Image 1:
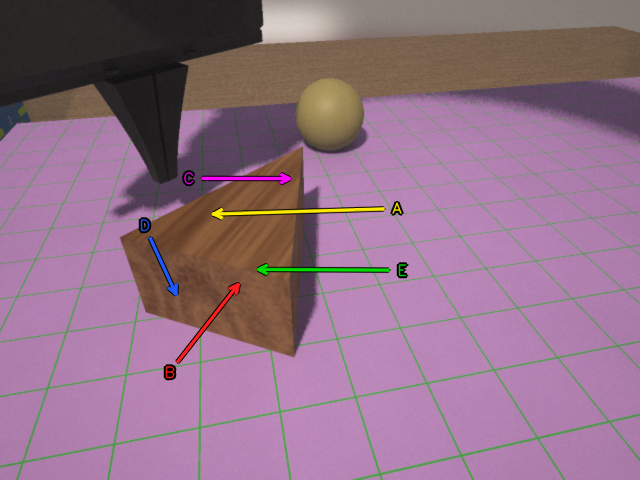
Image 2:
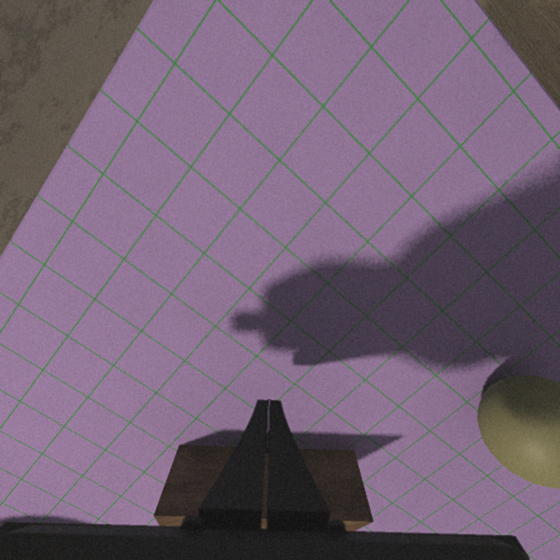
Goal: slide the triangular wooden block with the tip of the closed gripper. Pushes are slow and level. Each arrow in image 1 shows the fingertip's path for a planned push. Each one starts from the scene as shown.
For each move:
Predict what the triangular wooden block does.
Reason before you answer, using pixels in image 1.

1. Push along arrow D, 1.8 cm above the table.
Center of mass: (248, 248)
Path: (150, 238) to (175, 293)
Looking along the push, its line passes 3.2 cm right of the center of mass.
Pushing on the right turns it counterclockwise.
Answer: It slides, and turns counterclockwise by about 30° (seen from above).

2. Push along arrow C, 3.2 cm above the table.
Center of mass: (248, 248)
Path: (202, 178) to (289, 178)
Looking along the push, its line passes 3.2 cm left of the center of mass.
Pushing on the left turns it clockwise.
Answer: It slides, and turns clockwise by about 20° (seen from above).
